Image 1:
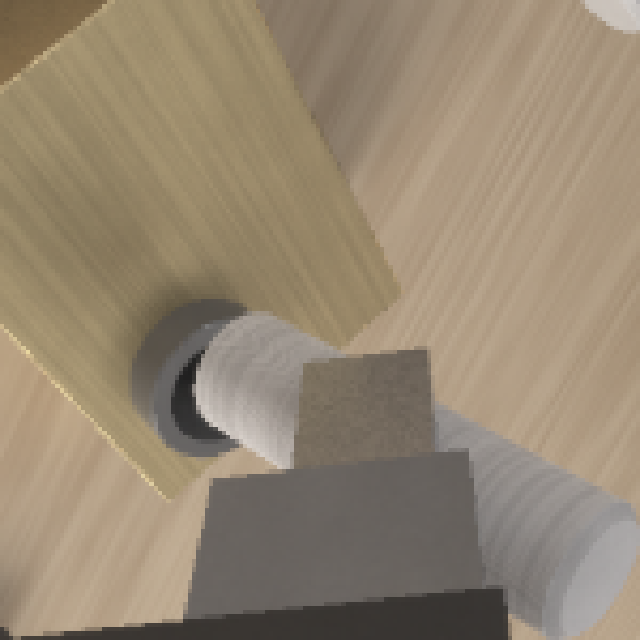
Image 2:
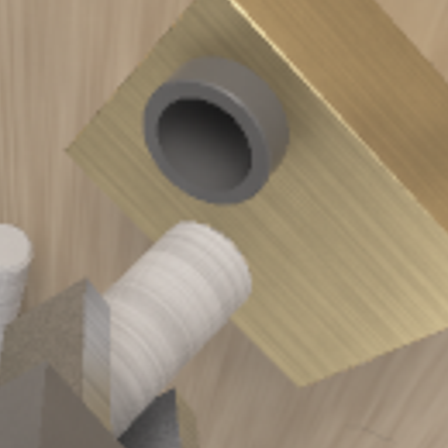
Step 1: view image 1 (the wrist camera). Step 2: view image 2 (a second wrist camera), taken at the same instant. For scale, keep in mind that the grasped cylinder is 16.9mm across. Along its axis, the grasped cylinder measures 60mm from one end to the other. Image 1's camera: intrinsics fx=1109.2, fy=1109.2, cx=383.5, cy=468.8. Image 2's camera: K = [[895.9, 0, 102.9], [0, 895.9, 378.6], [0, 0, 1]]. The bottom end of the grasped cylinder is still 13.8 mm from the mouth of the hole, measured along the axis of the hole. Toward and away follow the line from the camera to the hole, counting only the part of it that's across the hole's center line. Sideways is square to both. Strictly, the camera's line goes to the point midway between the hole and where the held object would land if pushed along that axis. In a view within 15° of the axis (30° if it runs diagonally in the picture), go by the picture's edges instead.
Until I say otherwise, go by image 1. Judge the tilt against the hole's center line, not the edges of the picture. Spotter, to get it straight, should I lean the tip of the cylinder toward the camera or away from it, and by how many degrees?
Away from the camera, 5°
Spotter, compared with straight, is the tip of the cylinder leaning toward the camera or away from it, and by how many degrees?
Toward the camera, 5°
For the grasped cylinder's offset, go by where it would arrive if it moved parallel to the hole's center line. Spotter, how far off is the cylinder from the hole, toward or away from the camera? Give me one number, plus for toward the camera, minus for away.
+13.2 mm
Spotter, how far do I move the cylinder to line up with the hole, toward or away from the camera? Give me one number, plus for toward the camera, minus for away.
-13.2 mm
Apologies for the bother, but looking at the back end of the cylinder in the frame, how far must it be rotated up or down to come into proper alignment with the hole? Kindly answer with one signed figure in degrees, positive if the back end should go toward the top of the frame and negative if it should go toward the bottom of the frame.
-9°
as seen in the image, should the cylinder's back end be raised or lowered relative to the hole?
it should be lowered.
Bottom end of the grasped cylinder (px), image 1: [238, 367]
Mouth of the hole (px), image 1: [223, 390]
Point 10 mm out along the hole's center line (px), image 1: [257, 421]
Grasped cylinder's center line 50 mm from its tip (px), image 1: [529, 536]
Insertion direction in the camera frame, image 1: [-0.59, -0.50, 0.64]
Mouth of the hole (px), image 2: [203, 146]
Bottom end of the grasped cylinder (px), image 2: [214, 258]
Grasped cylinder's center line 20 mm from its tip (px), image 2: [136, 338]
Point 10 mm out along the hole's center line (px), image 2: [173, 180]
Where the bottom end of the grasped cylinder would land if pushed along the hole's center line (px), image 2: [252, 209]
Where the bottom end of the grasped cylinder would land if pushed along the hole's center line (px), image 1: [189, 325]
